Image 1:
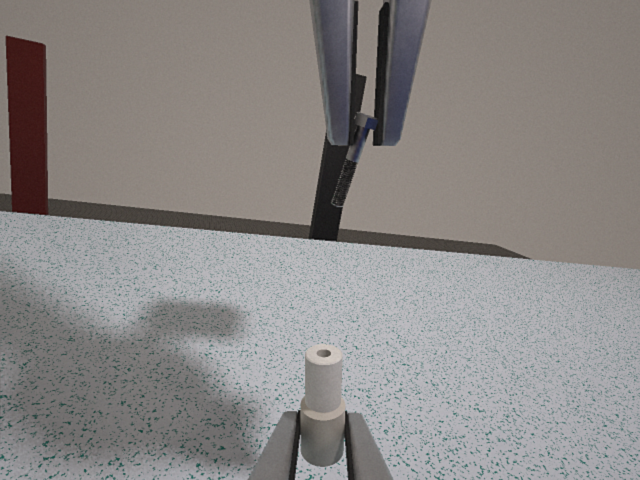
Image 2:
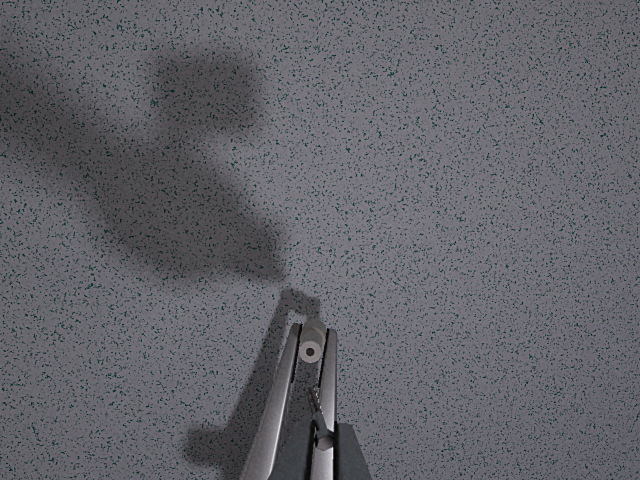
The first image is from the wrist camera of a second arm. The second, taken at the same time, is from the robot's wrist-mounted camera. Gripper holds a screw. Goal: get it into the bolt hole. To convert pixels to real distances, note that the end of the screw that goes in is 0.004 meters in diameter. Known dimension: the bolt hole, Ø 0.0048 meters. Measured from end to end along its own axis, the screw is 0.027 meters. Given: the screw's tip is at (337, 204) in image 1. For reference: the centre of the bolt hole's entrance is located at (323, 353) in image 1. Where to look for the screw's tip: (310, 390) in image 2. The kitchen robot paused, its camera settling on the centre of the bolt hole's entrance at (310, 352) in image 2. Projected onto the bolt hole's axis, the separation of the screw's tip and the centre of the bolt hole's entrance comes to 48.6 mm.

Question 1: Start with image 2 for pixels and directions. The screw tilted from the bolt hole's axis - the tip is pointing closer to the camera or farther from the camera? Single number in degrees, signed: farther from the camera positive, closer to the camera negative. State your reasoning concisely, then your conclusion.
Tip at (310, 390)
20 mm back along its center line: (321, 427)
If it were straight, that would be at (306, 418)
The difference has a component of 8.1 px farther from the camera
At about 2.74 px/mm, that's 8.1 / 2.74 = 3.0 mm
Its tail end leans asin(3.0 / 20) = 9° that way, so its tip points closer to the camera
Final answer: -9
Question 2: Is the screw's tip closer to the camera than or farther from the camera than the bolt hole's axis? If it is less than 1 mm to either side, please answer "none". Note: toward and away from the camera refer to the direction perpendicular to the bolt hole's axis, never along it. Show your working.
Image 2: tip at (310, 390), bolt hole at (310, 352)
Image 1: tip at (337, 204), bolt hole at (323, 353)
Let g be the gap along the axis, d the offset away from image 2's camera, and s the offset to the right in image 2
s ≈ 3.1 mm
In image 2 it looks 14.7 mm out along the axis: 0.37 g + 0.93 d - 0.02 s = 14.7
In image 1 it looks 43.2 mm out along the axis: 0.85 g - 0.52 d - 0.01 s = 43.2
Solving: g = 48.7 mm, d = -3.5 mm
Final answer: closer
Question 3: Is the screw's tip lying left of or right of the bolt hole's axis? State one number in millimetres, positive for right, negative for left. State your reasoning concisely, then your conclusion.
Tip at (310, 390), bolt hole at (310, 352)
Gap along the axis ≈ 48.6 mm
Pushed straight in, it lands at (316, 347)
Its miss has a component of 5.8 px right
Scale that way ≈ 1.85 px/mm
Offset = 5.8 / 1.85 = 3.1 mm
Final answer: +3.1
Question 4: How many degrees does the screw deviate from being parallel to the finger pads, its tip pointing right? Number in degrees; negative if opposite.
-16
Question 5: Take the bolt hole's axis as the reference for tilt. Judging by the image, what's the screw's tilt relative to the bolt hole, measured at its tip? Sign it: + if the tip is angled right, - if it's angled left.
-17°
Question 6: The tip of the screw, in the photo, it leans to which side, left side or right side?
left
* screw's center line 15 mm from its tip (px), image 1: (353, 157)
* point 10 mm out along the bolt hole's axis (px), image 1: (324, 325)
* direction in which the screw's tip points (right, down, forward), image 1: [-0.29, 0.88, 0.38]
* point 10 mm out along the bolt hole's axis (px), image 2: (308, 359)
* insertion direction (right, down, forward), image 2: [0.05, -0.07, 1.00]
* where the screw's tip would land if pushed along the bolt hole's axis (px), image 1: (333, 348)
